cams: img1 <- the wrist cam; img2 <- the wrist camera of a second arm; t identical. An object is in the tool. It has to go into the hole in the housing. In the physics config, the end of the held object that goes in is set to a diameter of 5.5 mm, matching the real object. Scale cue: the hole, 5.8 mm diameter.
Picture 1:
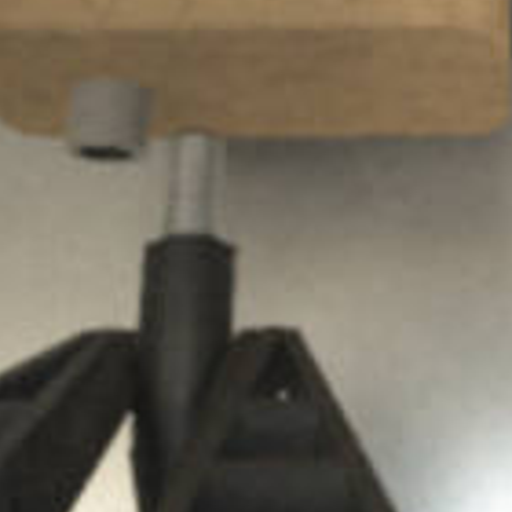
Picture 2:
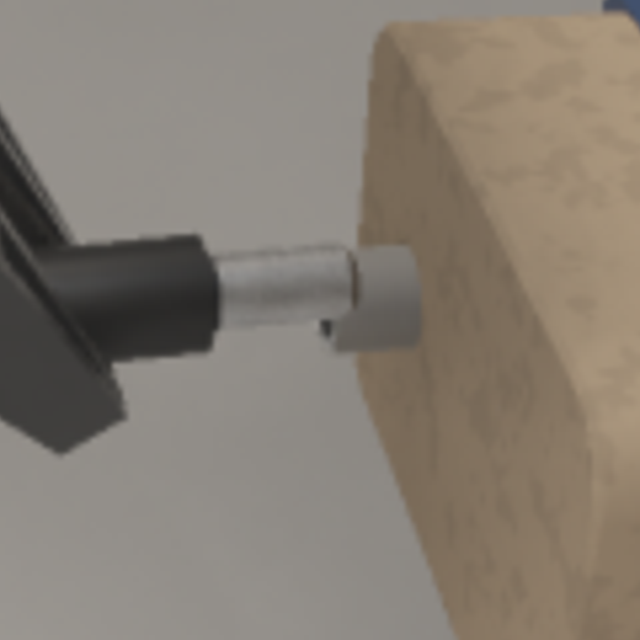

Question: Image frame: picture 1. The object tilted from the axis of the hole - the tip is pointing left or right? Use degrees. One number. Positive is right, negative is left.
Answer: -1
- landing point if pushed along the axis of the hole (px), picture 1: (197, 121)
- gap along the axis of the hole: 1 mm
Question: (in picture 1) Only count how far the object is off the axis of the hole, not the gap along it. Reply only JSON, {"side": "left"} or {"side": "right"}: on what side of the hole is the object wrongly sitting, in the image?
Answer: {"side": "right"}
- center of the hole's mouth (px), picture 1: (106, 153)
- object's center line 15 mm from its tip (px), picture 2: (146, 298)
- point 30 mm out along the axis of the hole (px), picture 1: (74, 455)
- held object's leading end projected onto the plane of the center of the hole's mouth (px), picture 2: (372, 277)
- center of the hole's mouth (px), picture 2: (325, 303)
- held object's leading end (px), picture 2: (352, 279)
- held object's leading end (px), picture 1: (196, 135)
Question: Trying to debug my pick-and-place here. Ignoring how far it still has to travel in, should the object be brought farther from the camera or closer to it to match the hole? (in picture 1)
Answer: Farther
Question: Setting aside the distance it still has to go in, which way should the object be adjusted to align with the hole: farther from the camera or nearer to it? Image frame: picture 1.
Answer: Farther
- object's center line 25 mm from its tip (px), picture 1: (181, 401)
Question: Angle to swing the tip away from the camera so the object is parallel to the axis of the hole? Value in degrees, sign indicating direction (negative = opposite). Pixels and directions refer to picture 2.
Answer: -1
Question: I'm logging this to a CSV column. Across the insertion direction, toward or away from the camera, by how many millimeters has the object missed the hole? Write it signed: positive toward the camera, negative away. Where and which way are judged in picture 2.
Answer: 16
